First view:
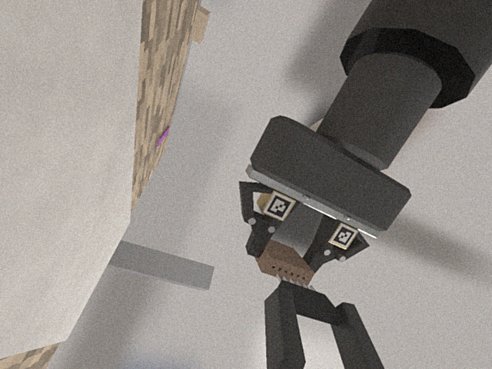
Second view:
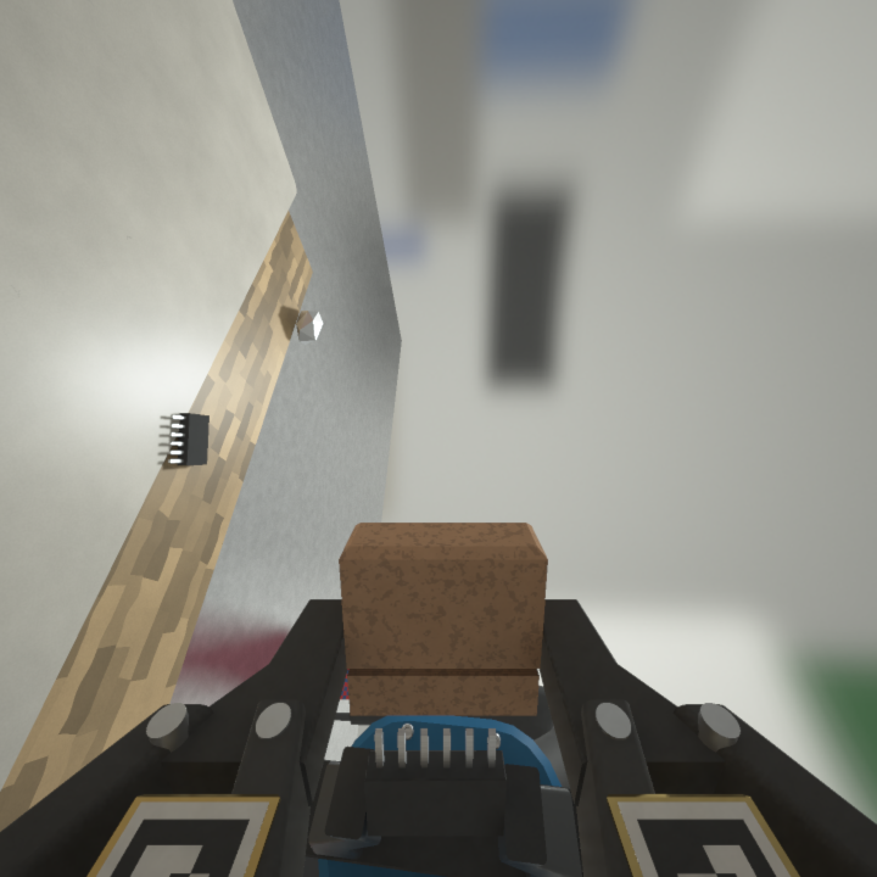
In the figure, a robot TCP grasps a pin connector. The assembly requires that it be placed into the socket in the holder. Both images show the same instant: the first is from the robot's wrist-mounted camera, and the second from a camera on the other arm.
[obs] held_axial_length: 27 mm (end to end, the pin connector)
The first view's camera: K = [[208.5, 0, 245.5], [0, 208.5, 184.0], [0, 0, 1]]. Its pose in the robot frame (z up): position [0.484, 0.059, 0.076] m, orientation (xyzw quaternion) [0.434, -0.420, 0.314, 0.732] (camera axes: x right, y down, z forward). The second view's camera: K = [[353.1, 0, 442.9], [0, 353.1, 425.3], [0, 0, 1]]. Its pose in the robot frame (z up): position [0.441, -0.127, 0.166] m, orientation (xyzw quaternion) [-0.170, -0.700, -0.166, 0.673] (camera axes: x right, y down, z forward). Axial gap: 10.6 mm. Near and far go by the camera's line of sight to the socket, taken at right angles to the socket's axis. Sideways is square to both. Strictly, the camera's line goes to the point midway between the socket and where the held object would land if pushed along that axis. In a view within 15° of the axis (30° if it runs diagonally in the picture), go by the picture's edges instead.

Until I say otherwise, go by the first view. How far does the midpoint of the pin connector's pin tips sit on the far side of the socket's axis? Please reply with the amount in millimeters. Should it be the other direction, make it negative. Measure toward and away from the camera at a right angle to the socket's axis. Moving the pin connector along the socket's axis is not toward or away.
-2.1
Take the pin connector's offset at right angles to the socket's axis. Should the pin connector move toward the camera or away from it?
away
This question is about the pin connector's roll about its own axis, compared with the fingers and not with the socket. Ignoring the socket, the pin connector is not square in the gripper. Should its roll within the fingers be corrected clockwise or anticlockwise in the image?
Anticlockwise
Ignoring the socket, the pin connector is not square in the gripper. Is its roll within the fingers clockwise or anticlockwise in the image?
Clockwise
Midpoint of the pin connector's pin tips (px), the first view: (294, 280)
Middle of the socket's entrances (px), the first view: (289, 273)
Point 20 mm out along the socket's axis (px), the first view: (302, 293)
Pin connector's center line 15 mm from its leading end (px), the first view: (306, 298)
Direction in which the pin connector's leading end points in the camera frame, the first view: [-0.20, -0.20, 0.96]
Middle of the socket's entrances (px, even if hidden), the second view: (443, 688)
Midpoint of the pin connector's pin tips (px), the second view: (435, 732)
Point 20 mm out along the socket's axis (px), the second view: (443, 758)
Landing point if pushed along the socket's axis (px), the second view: (435, 693)
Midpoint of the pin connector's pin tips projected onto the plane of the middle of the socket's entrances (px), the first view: (287, 270)
